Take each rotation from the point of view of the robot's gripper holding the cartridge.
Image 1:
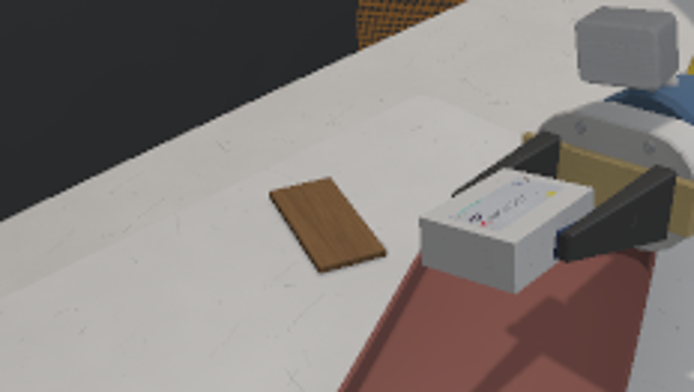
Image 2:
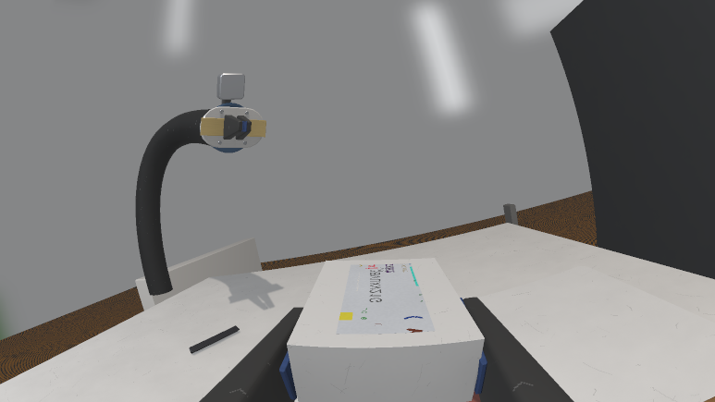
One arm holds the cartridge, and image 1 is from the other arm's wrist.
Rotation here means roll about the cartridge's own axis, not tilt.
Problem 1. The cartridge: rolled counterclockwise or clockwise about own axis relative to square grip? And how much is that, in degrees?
Clockwise, 4°

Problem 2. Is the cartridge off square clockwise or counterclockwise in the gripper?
Clockwise

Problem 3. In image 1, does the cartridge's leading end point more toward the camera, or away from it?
Toward
